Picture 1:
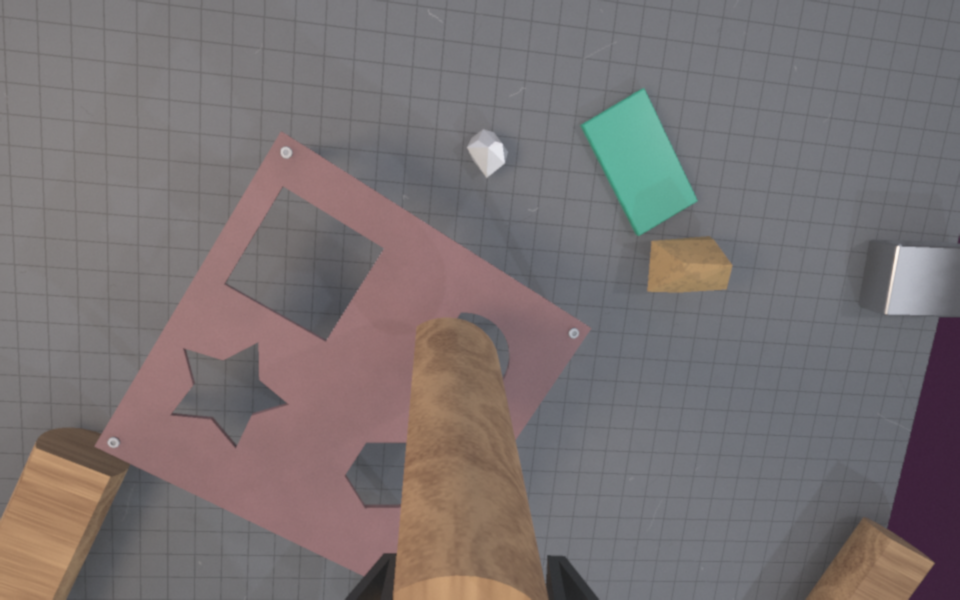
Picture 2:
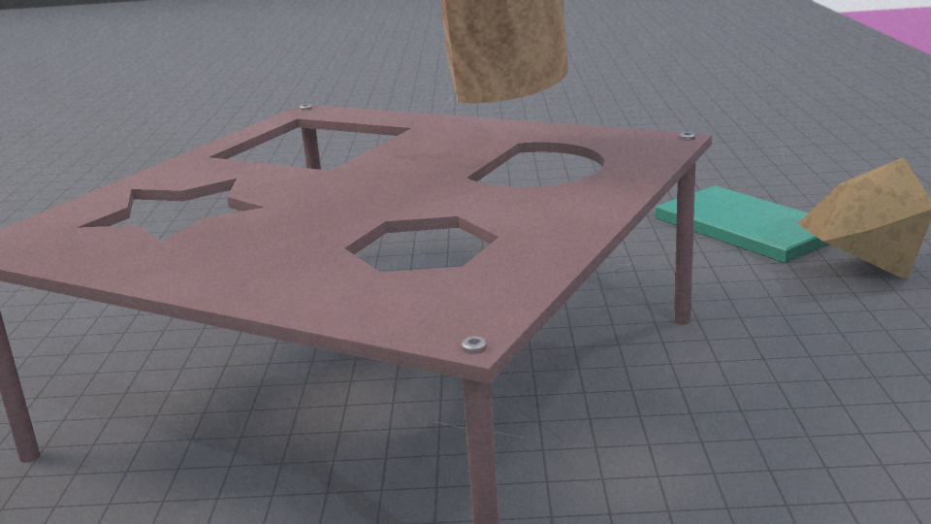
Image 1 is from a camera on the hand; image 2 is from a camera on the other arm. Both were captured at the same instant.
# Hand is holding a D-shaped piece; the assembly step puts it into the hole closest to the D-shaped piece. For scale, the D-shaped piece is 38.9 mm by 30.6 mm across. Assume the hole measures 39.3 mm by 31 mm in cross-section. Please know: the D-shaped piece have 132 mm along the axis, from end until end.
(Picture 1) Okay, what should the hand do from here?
Tilt the D-shaped piece's tail end 5° right and 5° towards the camera, pivoting on its leading end. Twist it 32° clockwise, as seen from its tail end. Move the D-shaped piece 6.7 mm right and 6.8 mm away from the camera. Then slide it straight in.
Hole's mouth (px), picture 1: x=462, y=359
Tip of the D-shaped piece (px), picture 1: x=446, y=366
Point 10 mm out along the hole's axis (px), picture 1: x=465, y=366
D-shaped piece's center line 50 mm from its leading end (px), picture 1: x=448, y=435
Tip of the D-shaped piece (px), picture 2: x=494, y=75
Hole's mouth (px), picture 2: x=531, y=163
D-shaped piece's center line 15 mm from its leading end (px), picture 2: x=488, y=19
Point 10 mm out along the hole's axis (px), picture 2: x=529, y=127
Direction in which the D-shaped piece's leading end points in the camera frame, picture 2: [0.11, 0.86, 0.50]
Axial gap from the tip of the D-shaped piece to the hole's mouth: 23.6 mm
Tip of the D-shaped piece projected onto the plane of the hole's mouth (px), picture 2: x=498, y=160
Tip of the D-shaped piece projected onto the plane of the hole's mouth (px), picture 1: x=442, y=348
